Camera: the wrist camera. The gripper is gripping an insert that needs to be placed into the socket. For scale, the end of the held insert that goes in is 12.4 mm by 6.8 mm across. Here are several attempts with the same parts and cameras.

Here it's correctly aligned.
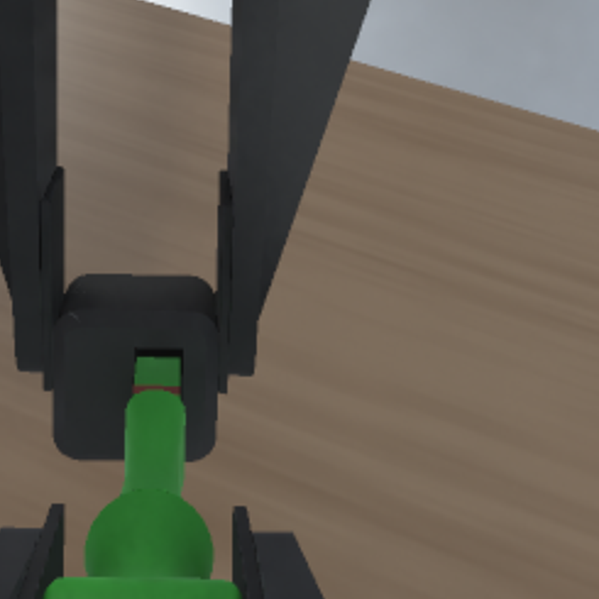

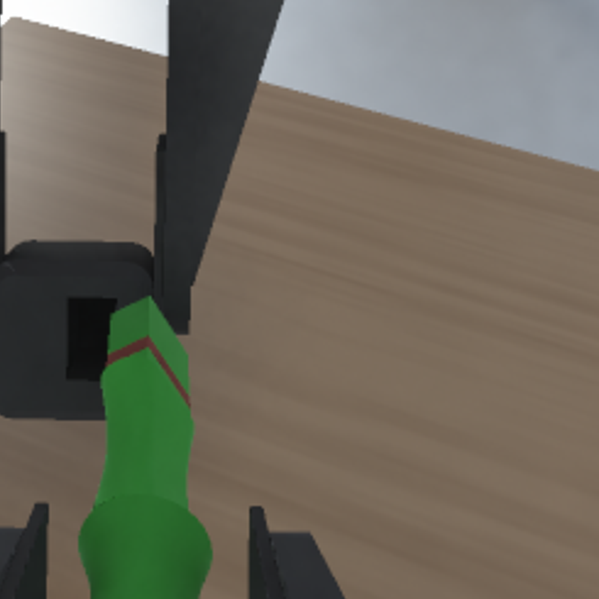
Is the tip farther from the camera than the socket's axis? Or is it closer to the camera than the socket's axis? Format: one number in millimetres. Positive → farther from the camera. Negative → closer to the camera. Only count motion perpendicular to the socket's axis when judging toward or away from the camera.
-4.4

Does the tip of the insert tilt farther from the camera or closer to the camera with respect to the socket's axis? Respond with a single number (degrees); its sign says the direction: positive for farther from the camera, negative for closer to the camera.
-19

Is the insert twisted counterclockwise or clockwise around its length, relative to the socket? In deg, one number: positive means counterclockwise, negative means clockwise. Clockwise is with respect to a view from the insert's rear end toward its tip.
30

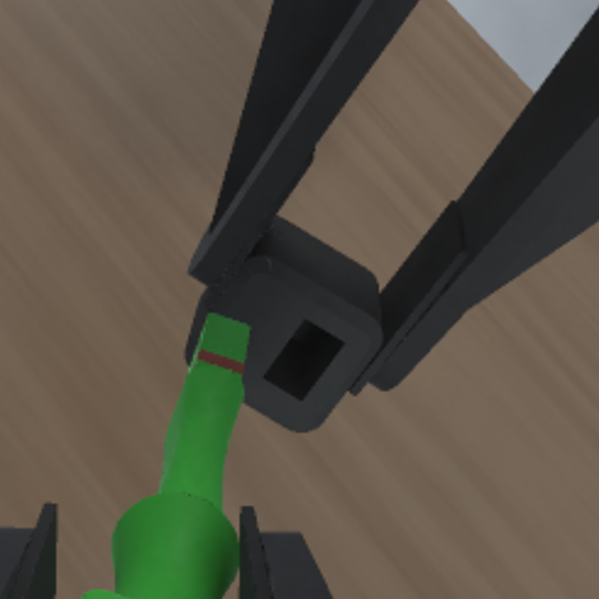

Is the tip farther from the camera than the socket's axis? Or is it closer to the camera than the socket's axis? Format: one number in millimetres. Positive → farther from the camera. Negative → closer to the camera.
-5.0

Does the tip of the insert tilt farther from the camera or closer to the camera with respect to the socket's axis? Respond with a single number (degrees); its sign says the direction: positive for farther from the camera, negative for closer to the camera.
-2

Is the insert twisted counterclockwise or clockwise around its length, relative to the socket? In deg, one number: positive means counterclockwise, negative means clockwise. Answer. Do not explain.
13
